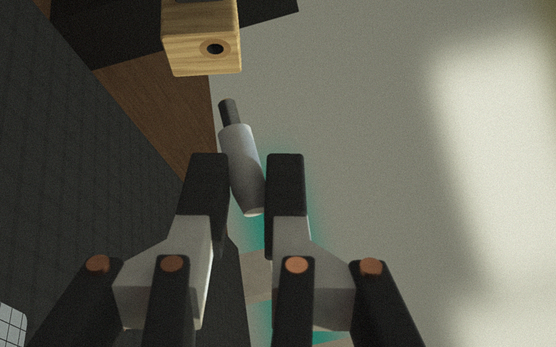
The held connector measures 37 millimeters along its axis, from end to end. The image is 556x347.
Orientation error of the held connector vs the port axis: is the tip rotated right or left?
left
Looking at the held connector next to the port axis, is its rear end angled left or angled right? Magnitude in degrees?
right, 11°
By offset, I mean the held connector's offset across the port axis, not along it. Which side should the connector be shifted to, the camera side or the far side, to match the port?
The far side, 6 mm.
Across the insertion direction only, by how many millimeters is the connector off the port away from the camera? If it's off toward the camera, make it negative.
-6 mm
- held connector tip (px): (226, 101)
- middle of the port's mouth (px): (215, 48)
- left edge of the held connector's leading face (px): (219, 102)
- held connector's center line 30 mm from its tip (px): (249, 189)
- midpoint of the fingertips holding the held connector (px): (248, 176)
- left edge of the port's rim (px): (206, 49)
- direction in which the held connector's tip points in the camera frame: [-0.26, -0.89, 0.38]
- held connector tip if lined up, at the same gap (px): (217, 111)
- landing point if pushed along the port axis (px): (223, 37)
